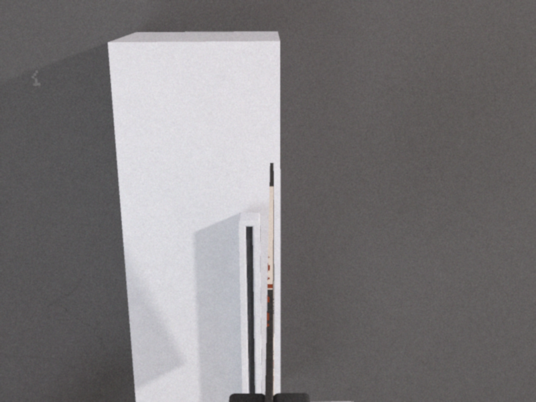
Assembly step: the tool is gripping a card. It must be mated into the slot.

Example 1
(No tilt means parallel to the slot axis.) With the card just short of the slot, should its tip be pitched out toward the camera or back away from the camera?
Back away from the camera

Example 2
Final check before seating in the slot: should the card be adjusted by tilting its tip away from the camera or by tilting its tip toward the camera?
It should be adjusted by tilting its tip 10° away from the camera.

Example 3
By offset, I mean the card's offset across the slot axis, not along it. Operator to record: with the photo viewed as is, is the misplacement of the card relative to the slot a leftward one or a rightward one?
Rightward

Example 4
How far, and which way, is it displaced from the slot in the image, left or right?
5.4 mm right

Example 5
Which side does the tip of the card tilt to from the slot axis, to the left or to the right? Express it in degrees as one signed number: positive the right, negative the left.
1

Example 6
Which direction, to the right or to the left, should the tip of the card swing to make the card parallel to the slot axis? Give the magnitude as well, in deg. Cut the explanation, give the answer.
1° left

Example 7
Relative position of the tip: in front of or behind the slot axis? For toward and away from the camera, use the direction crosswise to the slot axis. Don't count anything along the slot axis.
In front

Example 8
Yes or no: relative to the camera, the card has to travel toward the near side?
No

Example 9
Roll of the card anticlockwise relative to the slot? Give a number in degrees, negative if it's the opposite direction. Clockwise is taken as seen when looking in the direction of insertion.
0

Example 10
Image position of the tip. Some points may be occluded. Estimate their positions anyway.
[272, 261]

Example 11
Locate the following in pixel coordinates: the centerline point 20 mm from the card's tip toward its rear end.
[271, 310]

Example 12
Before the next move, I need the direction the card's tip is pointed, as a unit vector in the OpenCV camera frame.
[0.01, -0.46, 0.89]

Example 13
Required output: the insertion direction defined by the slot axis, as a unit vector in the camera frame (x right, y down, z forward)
[0.00, -0.31, 0.95]

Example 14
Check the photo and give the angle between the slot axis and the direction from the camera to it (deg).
28

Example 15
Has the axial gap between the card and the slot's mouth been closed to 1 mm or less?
No

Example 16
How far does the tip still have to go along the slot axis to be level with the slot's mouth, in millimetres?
11.0 mm

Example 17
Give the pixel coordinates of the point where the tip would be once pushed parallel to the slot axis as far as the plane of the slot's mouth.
[272, 245]

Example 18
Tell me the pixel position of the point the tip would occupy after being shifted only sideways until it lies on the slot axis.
[249, 341]
